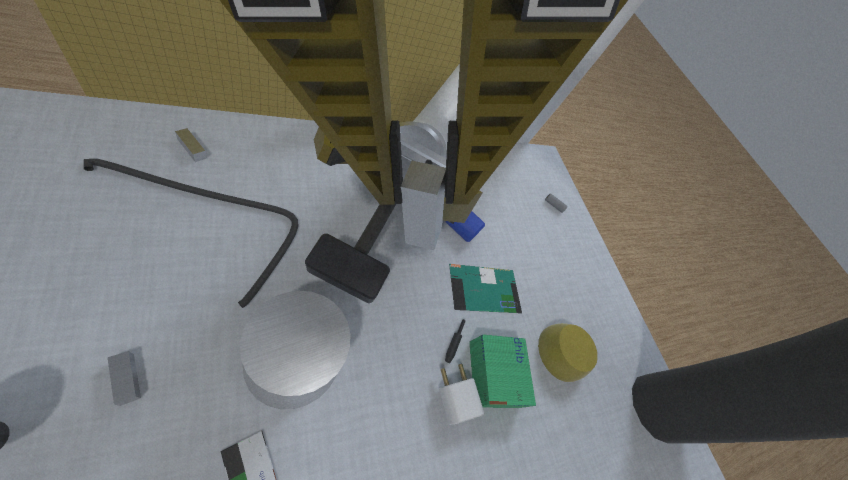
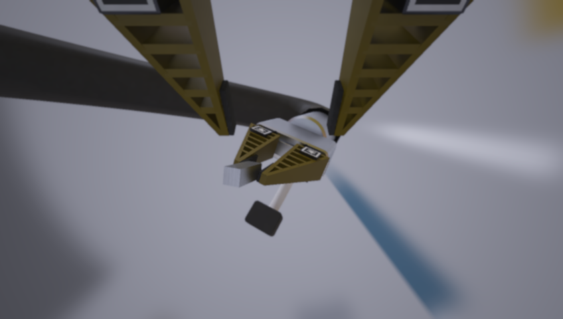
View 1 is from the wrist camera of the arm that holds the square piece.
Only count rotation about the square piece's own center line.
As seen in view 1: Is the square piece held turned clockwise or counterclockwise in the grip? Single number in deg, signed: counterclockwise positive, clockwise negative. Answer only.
-16

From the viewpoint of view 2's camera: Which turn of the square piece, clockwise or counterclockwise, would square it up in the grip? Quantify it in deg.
Clockwise, 16°

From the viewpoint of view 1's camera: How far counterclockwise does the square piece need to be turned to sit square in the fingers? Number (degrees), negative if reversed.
16
